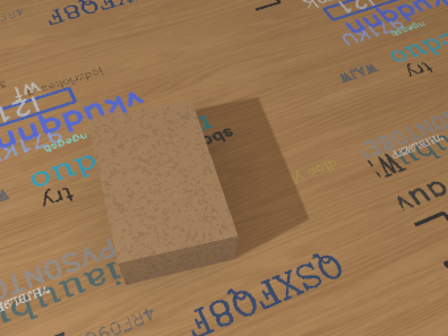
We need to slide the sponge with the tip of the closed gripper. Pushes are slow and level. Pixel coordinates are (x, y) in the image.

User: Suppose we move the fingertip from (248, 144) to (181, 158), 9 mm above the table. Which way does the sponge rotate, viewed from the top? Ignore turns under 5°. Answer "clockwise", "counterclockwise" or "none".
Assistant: counterclockwise
